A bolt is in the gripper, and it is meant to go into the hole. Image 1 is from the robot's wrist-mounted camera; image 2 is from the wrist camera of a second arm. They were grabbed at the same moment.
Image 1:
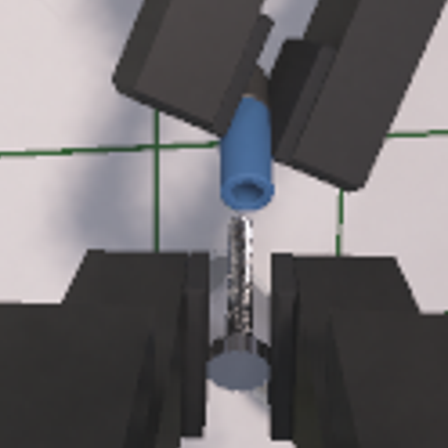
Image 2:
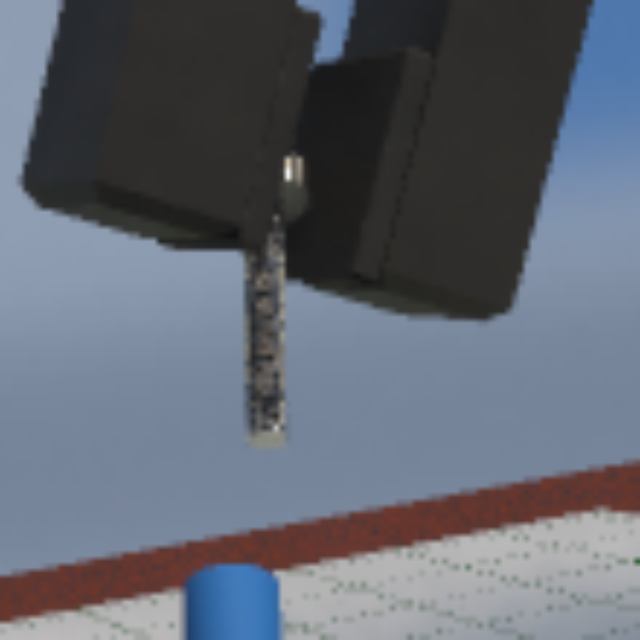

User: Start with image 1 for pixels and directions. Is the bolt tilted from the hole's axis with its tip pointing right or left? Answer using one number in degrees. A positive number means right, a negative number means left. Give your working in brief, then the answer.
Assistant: Tip at (241, 223)
20 mm back along its center line: (238, 352)
If it were straight, that would be at (245, 352)
The difference has a component of 7.1 px left
At about 9.13 px/mm, that's 7.1 / 9.13 = 0.8 mm
Its rear end leans asin(0.8 / 20) = 2° that way, so its tip points right
Answer: 2
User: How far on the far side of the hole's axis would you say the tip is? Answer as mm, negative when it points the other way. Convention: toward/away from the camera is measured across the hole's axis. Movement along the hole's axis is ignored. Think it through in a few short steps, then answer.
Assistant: Image 1: tip at (241, 223), hole at (247, 195)
Image 2: tip at (266, 440), hole at (230, 582)
Let g be the gap along the axis, d the offset away from image 1's camera, and s the offset to the right in image 1
s ≈ -0.9 mm
In image 1 it looks 3.4 mm out along the axis: 0.69 g + 0.73 d = 3.4
In image 2 it looks 9.9 mm out along the axis: 0.91 g - 0.36 d + 0.22 s = 9.9
Solving: g = 9.4 mm, d = -4.2 mm
Answer: -4.2
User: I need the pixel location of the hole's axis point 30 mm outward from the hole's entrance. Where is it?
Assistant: (254, 380)
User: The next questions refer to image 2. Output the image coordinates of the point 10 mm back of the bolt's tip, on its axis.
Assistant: (264, 319)
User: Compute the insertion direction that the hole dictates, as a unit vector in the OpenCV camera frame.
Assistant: [0.04, 0.93, -0.36]
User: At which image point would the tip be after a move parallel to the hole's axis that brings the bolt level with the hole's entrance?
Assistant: (273, 560)
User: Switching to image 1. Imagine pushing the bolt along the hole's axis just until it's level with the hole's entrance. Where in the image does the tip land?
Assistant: (239, 170)
